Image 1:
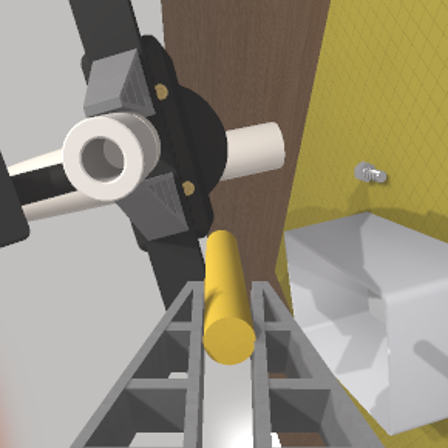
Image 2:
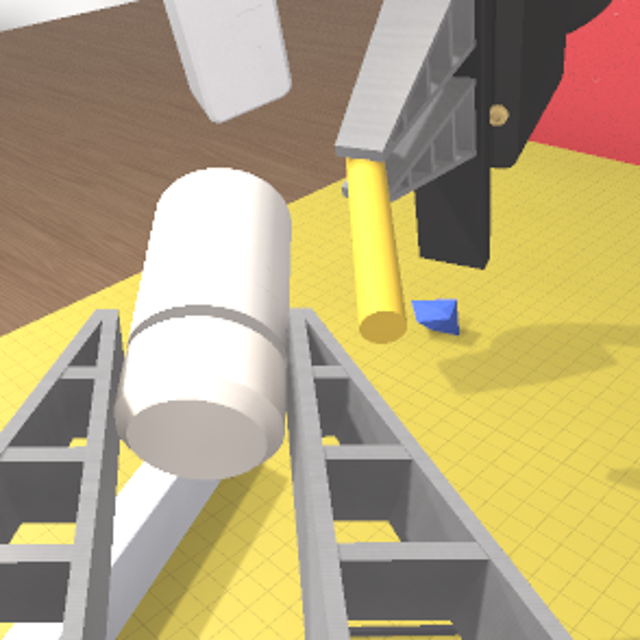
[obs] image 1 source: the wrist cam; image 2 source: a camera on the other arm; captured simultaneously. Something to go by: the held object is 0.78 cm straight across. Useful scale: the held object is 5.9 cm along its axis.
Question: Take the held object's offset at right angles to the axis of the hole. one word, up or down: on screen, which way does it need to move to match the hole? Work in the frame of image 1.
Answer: up
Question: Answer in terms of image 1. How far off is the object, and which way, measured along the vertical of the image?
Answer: 20.1 mm toward the bottom
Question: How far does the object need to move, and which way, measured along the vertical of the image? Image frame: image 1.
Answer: 20.1 mm toward the top
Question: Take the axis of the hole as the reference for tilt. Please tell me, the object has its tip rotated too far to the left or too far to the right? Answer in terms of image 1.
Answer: Too far to the left.
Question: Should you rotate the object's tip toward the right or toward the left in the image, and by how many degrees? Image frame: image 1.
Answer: Toward the right, 2°
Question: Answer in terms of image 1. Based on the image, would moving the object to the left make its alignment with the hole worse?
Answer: No
